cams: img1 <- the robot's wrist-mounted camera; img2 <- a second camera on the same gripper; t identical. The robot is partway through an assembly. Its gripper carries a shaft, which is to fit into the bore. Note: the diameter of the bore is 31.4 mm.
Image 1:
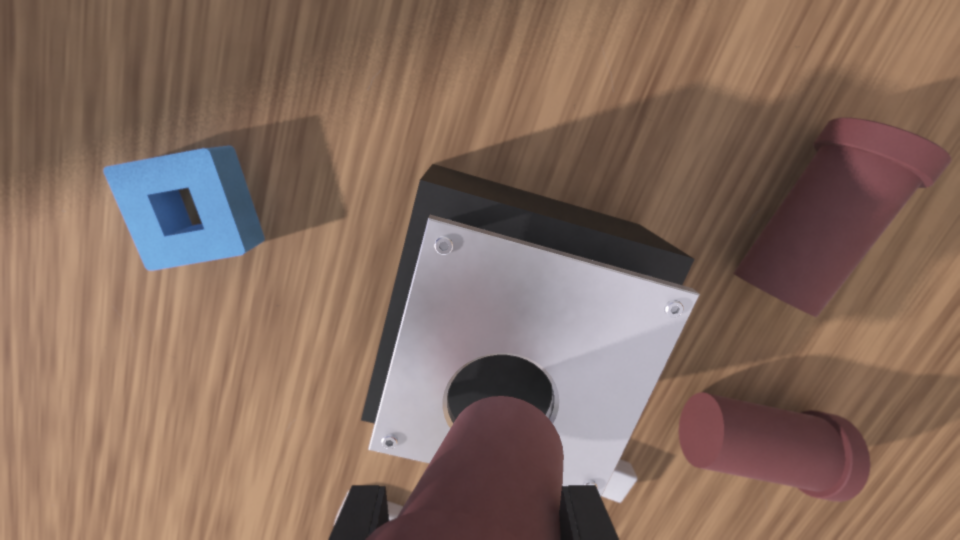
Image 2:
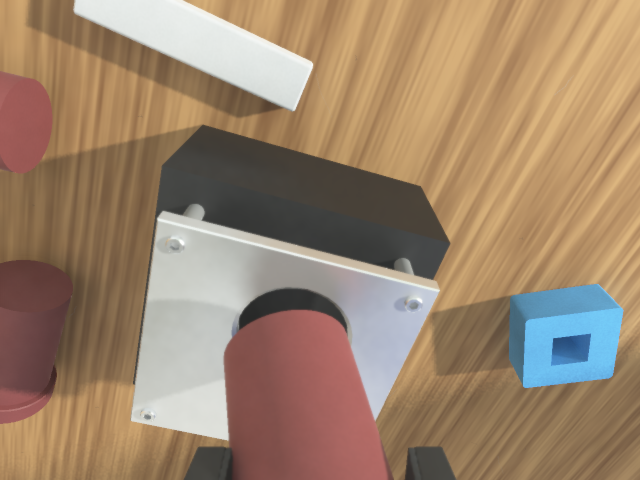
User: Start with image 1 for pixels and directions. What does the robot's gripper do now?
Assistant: Swing the shaft's rear end 11° right and 14° farther from the camera, pivoting on its tip. Move the shaft 6 mm closer to the camera. Then guide it straight in.
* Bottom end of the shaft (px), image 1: (504, 452)
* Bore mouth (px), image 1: (500, 404)
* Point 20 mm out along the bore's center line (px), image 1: (506, 452)
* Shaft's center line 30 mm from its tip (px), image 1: (482, 524)
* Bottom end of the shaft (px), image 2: (287, 352)
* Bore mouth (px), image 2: (292, 337)
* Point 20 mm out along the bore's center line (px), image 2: (286, 391)
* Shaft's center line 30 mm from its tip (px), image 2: (310, 474)
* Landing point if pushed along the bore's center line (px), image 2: (290, 320)
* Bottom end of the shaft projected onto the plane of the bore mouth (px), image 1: (501, 422)
